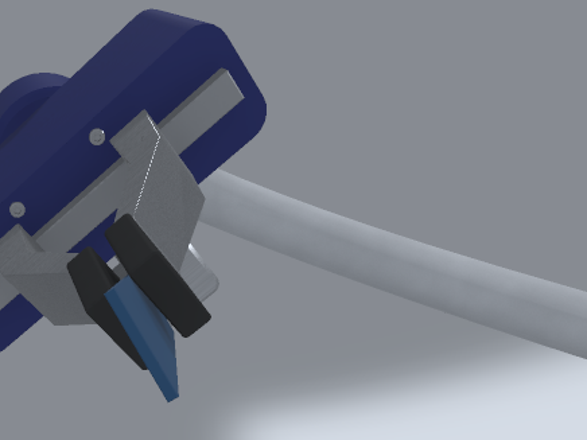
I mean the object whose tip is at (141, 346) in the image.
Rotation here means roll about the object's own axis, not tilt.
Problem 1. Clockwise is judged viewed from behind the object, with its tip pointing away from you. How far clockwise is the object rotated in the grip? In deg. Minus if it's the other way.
-9

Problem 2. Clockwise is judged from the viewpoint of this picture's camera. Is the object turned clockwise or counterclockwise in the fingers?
clockwise
